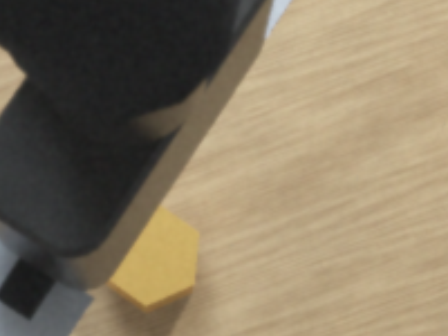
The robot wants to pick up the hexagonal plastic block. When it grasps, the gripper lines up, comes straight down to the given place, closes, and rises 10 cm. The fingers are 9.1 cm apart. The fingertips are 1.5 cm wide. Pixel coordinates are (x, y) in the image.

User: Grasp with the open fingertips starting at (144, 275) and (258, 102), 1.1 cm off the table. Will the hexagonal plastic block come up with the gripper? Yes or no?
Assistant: No
